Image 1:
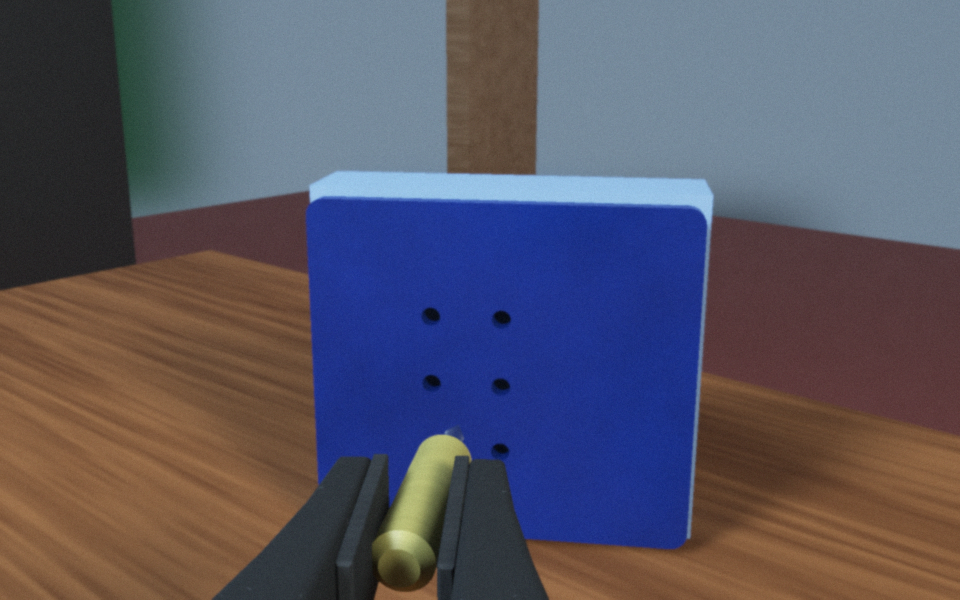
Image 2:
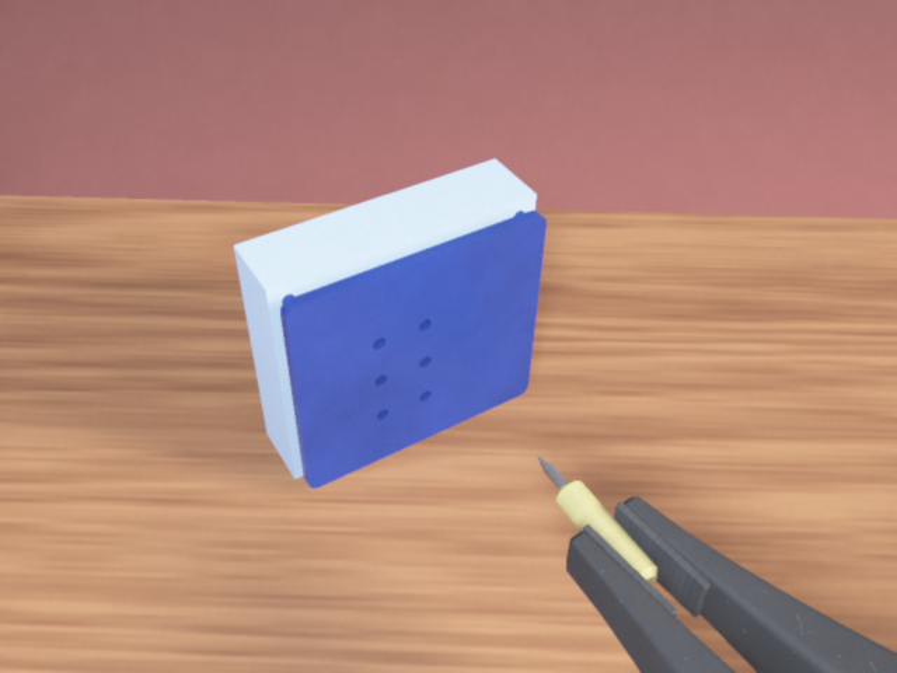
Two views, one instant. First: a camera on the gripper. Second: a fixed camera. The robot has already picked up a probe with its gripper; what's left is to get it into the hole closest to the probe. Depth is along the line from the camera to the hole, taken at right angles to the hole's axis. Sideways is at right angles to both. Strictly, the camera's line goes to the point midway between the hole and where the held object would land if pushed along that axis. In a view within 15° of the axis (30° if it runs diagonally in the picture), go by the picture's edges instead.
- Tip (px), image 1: (458, 425)
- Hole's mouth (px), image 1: (501, 319)
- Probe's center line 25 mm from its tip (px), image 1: (435, 480)
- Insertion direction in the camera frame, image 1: [0.14, -0.27, 0.95]
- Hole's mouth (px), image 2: (425, 325)
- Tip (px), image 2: (538, 457)
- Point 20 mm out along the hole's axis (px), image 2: (453, 358)
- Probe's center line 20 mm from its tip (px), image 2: (575, 500)
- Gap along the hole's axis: 72 mm
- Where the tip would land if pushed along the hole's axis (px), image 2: (425, 326)
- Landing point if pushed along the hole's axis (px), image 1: (501, 322)
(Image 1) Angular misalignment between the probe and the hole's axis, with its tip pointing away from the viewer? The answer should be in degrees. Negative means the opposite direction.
0.0
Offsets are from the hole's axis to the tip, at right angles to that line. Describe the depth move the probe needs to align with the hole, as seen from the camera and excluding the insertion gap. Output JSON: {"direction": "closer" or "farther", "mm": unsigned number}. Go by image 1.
{"direction": "closer", "mm": 1}
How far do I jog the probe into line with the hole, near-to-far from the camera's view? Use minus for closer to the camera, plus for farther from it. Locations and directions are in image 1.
-1 mm
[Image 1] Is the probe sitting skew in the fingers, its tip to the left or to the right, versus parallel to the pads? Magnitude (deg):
5.6 deg right
